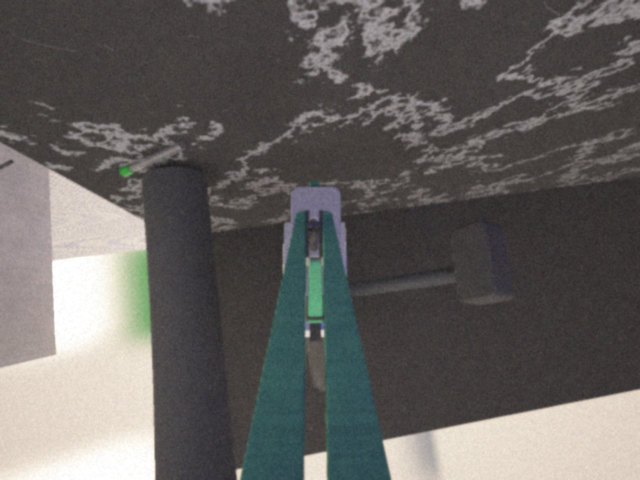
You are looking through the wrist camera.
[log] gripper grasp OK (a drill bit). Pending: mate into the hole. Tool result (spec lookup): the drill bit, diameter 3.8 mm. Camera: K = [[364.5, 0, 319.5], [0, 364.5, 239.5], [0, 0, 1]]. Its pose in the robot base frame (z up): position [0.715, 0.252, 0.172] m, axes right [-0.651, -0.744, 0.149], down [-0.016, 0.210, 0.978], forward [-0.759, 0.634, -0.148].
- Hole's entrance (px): (313, 221)
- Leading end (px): (313, 247)
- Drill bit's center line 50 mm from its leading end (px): (314, 225)
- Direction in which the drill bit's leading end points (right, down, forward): [-0.02, 0.18, 0.98]
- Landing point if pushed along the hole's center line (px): (313, 251)
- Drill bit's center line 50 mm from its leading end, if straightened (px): (313, 225)
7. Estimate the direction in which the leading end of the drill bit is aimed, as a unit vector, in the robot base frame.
[-0.74, 0.67, 0.02]
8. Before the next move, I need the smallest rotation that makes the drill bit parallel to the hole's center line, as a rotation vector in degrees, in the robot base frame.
[0, 0, 0]
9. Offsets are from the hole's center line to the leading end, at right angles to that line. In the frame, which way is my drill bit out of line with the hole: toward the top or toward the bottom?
bottom
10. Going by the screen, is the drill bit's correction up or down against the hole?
The correction is up on the screen.
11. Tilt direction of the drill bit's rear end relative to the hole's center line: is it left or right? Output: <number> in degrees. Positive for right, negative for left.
0
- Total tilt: 0 degrees
